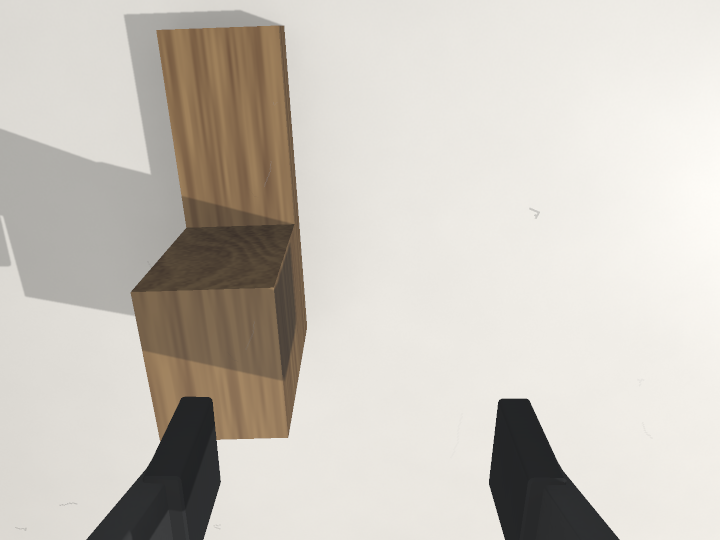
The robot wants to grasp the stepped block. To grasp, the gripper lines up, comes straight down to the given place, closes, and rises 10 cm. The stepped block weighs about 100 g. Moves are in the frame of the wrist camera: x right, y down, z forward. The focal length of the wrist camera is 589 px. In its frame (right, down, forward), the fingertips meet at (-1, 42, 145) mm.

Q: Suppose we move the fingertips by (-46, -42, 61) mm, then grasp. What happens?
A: It's held firmly, and lifts cleanly.

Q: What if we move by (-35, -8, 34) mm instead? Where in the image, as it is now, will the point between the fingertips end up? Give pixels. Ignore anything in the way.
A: (240, 382)

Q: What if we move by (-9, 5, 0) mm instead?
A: (319, 460)

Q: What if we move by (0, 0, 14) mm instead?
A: (355, 426)
